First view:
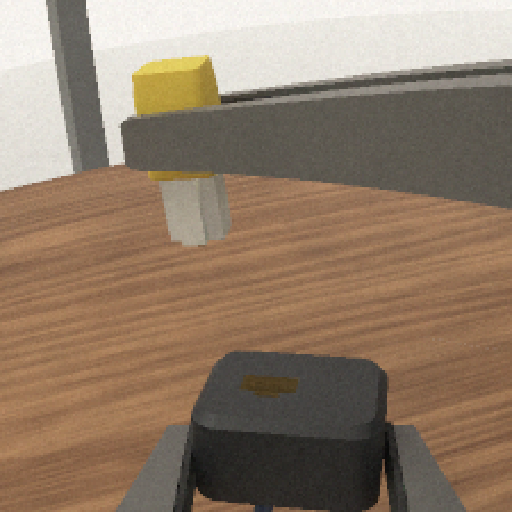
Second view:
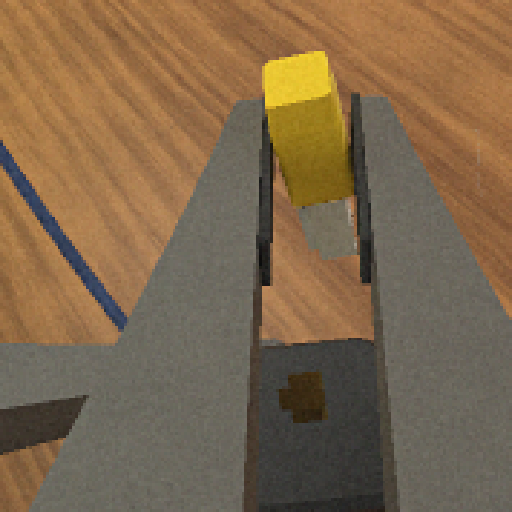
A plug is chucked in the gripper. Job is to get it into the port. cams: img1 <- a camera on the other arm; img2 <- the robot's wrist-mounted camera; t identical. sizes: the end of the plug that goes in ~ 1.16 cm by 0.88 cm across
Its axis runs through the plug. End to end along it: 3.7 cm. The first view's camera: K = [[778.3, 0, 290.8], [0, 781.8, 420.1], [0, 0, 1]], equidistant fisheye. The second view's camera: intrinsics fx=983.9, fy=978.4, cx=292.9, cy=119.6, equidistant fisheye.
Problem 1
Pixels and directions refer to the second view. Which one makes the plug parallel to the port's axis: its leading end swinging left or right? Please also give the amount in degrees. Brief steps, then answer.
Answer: Leading end at x=337, y=236
30 mm back along its center line: x=304, y=111
If it were straight, that would be at x=338, y=117
The difference has a component of 34.2 px left
At about 6.03 px/mm, that's 34.2 / 6.03 = 5.7 mm
Its back end leans asin(5.7 / 30) = 11° that way, so its leading end points right
=> left, 11°
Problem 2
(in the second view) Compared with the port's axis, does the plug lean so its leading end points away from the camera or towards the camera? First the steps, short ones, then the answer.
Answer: If it were straight, the plug would be seen about 41° from end-on
It's seen about 46° from end-on
Its back end leans 46 - 41 = 5° away from the camera, so its leading end points towards the camera
=> towards
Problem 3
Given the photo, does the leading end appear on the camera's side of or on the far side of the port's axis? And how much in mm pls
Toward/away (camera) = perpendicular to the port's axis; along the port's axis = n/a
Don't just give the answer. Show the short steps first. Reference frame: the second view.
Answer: The second view: leading end at x=337, y=236, port at x=307, y=396
The first view: leading end at x=201, y=234, port at x=269, y=383
Let g be the gap along the axis, d the offset away from the second view's camera, and s the offset to the right in the second view
s ≈ 5.9 mm
In the second view it looks 29.8 mm out along the axis: 0.52 g + 0.85 d - 0.02 s = 29.8
In the first view it looks 31.6 mm out along the axis: 0.88 g + 0.13 d + 0.45 s = 31.6
Solving: g = 30.4 mm, d = 16.6 mm
=> far side, 16.6 mm
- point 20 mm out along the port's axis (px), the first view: x=269, y=296
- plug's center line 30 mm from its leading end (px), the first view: x=177, y=99
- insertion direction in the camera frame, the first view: [-0.01, 0.86, 0.51]
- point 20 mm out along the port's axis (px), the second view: x=306, y=340
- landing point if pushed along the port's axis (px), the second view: x=336, y=330
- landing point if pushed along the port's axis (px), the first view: x=206, y=363
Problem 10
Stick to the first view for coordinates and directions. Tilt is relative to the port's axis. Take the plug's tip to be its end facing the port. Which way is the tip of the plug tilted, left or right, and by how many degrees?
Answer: Right, 7 degrees
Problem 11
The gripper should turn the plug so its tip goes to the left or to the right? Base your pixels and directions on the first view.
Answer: So the tip goes to the left.
